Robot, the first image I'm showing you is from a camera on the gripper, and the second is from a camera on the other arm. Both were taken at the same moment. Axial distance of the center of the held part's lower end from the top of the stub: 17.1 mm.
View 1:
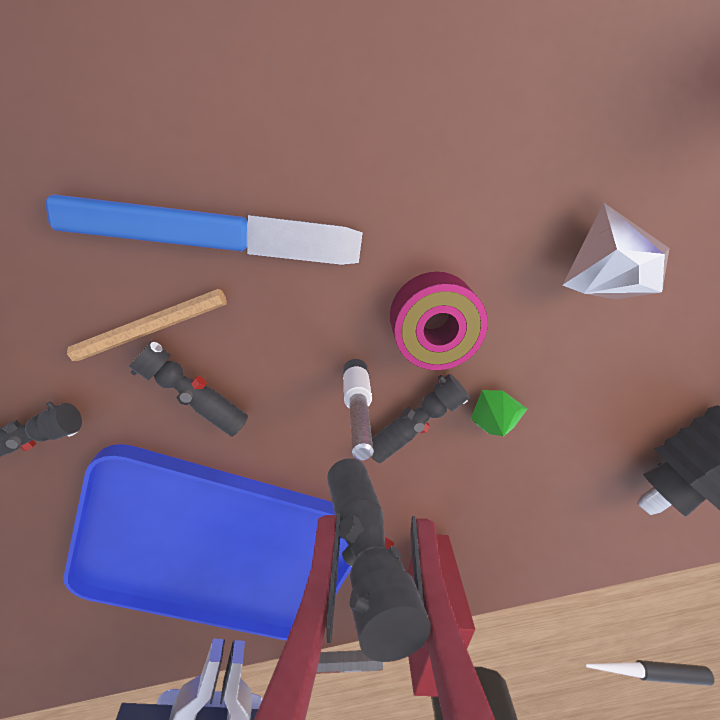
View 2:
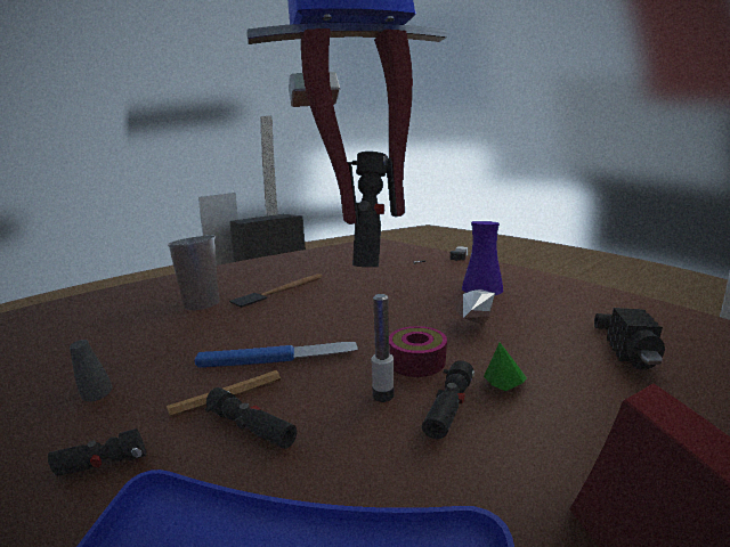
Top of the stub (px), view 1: [363, 454]
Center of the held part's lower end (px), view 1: [347, 475]
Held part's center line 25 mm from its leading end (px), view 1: [361, 522]
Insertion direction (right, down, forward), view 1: [-0.05, -0.45, 0.89]
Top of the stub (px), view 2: [380, 295]
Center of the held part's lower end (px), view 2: [365, 266]
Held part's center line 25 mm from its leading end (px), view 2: [368, 221]
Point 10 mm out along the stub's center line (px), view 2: [380, 278]
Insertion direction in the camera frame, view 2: [0.05, 0.96, 0.27]
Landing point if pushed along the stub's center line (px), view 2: [366, 295]
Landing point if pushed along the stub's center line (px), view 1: [346, 445]
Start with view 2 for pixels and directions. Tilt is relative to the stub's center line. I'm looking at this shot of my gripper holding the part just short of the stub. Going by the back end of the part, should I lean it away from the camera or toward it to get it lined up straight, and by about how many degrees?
Toward the camera, 9.6°
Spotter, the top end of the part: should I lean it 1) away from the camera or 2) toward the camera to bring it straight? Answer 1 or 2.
2
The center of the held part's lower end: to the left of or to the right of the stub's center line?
Left
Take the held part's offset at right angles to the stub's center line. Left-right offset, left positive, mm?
8 mm
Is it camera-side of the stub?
No.
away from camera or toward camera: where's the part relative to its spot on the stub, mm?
away from camera, 2 mm
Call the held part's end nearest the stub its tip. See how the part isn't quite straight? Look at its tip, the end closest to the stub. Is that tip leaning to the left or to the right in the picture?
Left
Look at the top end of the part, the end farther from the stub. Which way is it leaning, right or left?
Right
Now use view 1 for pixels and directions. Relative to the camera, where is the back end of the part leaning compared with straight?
Toward the camera
